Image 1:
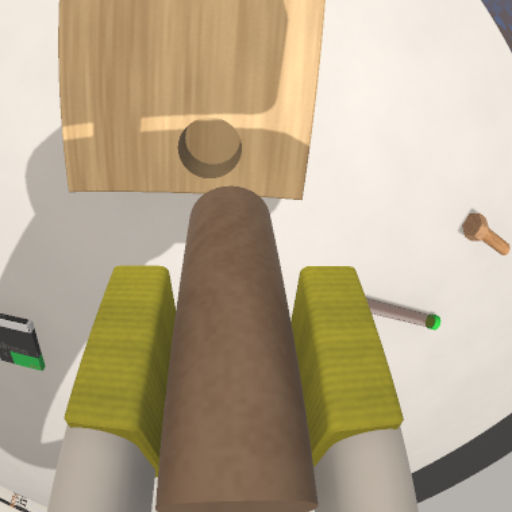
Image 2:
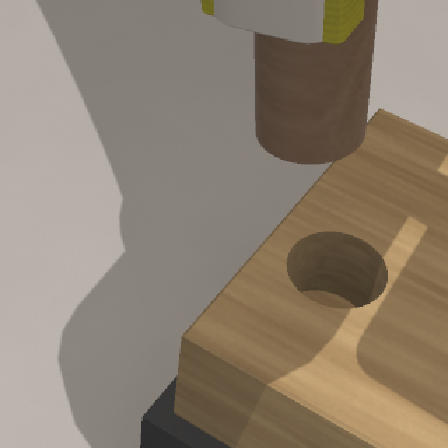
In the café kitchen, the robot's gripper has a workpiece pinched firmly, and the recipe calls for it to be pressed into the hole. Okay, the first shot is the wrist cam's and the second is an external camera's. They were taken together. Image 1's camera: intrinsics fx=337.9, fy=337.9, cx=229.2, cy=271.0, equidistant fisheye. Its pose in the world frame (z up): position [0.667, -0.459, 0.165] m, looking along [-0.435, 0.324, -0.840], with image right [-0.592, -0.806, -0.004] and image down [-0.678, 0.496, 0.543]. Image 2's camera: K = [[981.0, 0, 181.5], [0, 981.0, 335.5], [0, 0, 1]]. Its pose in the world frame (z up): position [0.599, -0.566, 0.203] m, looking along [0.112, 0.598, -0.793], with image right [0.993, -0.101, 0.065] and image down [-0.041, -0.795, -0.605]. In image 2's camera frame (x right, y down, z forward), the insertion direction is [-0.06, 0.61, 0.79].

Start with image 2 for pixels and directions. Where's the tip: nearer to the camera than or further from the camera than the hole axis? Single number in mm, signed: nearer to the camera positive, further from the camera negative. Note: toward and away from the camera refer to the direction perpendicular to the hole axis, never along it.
3.8
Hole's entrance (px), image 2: (337, 269)
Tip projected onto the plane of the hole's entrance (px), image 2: (279, 269)
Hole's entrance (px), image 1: (209, 148)
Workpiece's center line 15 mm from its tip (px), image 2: (313, 52)
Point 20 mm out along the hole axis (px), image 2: (357, 197)
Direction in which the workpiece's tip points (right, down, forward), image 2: [0.07, 0.65, 0.76]
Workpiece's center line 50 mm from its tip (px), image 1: (235, 437)
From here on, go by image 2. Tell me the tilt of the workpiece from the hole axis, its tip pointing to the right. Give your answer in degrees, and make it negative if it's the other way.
8
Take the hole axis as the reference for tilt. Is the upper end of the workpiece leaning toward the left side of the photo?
Yes
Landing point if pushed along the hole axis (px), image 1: (230, 176)
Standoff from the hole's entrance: 36.4 mm
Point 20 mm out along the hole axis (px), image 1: (205, 163)
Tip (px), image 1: (230, 222)
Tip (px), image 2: (310, 129)
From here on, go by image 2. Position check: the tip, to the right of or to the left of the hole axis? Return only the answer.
Left
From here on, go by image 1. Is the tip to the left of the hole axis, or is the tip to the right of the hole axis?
Right
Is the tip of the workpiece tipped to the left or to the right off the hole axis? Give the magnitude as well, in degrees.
Left, 1°
